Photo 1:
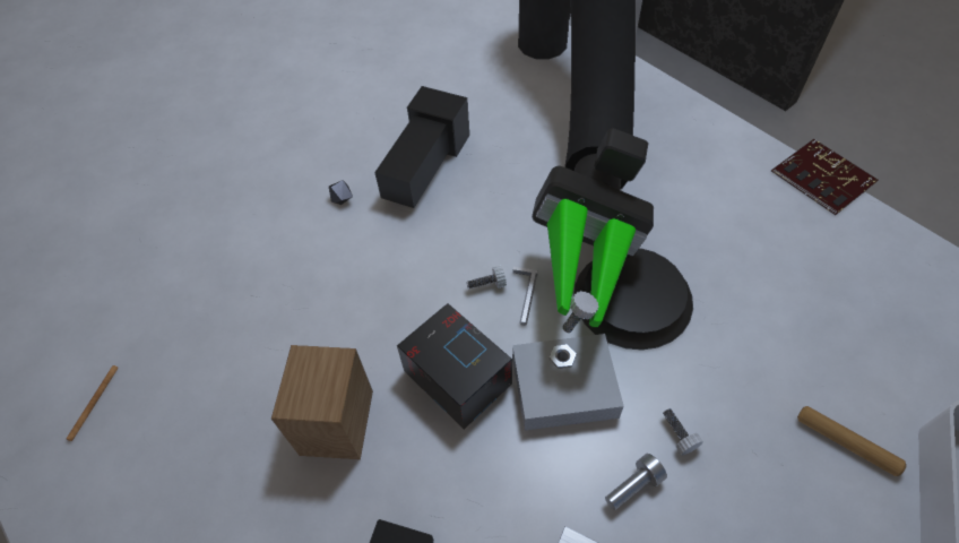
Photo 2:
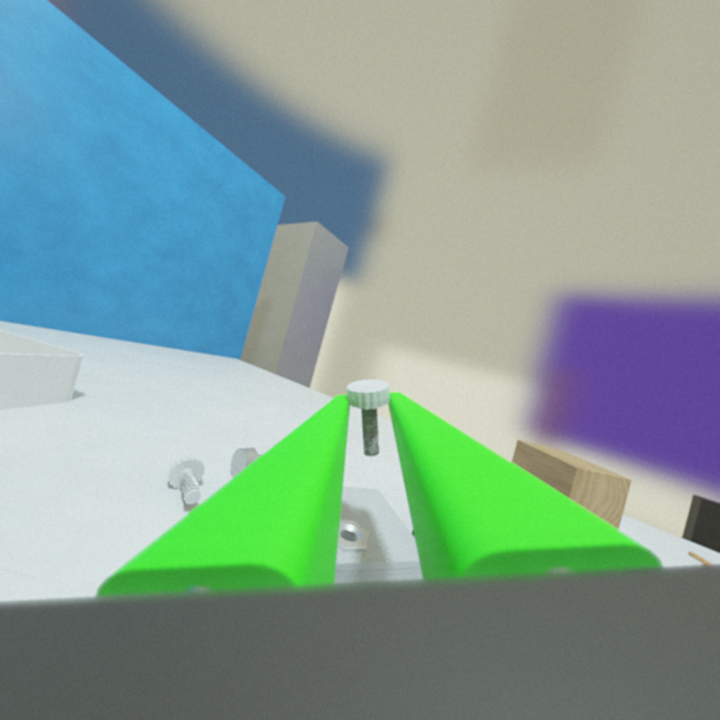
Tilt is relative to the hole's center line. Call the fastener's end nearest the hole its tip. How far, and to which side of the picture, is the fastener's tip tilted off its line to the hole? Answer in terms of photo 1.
18.6° to the left
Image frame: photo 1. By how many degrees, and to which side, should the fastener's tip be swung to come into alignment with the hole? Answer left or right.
18.6 degrees, right
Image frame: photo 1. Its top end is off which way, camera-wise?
Away from the camera.
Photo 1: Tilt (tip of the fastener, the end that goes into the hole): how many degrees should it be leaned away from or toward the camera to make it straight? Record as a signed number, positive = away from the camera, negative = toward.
11.1°
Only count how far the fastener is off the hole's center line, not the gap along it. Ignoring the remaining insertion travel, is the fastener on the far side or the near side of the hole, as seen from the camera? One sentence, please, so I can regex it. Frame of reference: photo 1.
It is on the far side.
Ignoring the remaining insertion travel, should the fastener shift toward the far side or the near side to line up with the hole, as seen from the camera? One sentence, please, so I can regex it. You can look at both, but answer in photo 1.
It should shift toward the near side.
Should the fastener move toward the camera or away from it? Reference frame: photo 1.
toward
